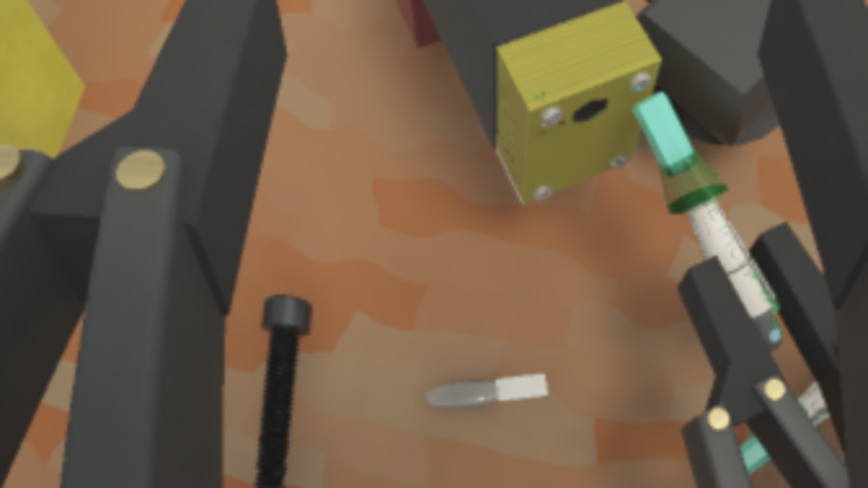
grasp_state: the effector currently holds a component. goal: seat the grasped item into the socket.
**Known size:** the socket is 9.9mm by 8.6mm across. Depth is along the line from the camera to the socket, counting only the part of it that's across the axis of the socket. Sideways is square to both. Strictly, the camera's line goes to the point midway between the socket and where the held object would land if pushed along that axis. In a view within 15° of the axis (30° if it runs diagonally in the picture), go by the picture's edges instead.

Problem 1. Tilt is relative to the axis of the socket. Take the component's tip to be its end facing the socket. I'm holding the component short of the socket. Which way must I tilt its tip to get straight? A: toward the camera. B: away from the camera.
B
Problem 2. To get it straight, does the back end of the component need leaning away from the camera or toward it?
Toward the camera
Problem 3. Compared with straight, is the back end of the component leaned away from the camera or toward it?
Away from the camera
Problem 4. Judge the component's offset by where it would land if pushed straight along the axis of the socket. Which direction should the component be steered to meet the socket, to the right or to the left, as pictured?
It should be steered to the left.
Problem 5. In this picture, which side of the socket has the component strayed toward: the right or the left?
It has strayed toward the right.
